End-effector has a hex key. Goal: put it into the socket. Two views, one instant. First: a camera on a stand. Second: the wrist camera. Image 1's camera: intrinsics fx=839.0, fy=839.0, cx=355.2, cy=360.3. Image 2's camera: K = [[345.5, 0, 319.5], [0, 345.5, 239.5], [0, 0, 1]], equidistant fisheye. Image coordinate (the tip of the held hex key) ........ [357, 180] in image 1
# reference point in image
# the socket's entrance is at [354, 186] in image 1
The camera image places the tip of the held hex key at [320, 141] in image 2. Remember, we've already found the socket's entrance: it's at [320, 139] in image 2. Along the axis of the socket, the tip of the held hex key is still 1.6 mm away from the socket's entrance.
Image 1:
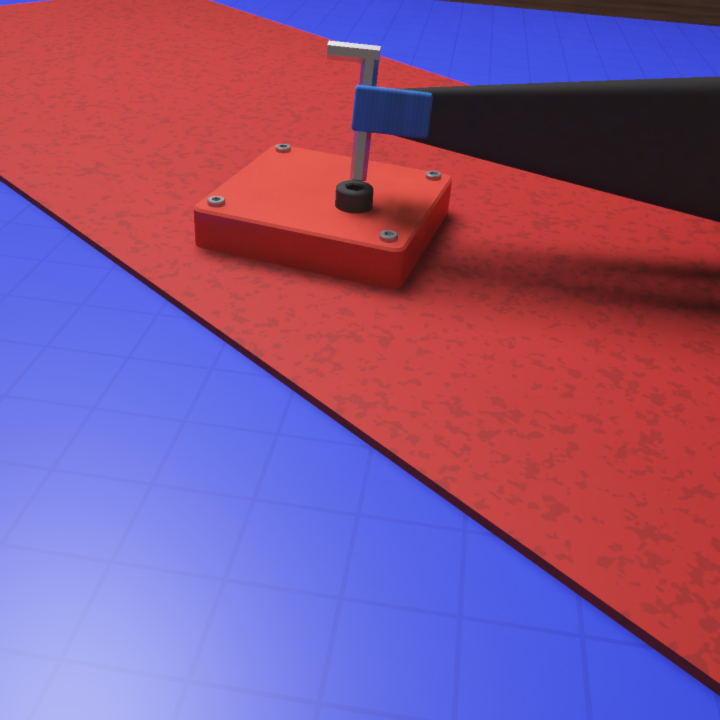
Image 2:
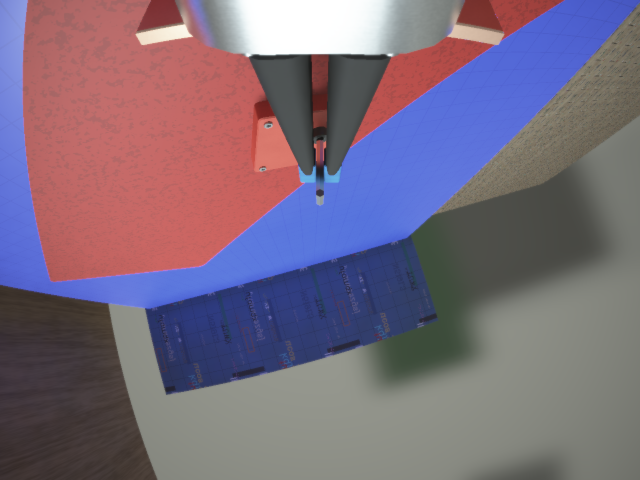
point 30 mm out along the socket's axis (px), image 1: [361, 78]

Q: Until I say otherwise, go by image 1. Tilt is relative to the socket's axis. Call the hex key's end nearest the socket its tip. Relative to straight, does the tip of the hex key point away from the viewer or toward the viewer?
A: toward
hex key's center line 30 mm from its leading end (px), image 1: [369, 67]
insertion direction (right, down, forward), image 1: [-0.06, 0.83, 0.56]

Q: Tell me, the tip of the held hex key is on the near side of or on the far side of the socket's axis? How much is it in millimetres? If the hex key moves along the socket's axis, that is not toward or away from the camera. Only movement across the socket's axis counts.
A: far side, 1 mm
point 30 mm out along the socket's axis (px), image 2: [335, 184]

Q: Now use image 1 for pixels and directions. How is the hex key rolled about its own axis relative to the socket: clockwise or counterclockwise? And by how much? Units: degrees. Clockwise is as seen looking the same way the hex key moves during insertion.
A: Can't tell exactly from this view: probably between 9° clockwise and 18° counterclockwise. I'd look again from closer, or from another side.
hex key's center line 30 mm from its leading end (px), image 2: [320, 188]
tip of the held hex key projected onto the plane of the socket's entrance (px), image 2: [319, 139]
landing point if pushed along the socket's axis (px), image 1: [357, 185]

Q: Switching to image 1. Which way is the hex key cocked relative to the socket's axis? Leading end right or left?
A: left

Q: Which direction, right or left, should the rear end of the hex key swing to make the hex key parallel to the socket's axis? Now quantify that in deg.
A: left, 2°
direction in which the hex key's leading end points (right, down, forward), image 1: [-0.10, 0.95, 0.31]
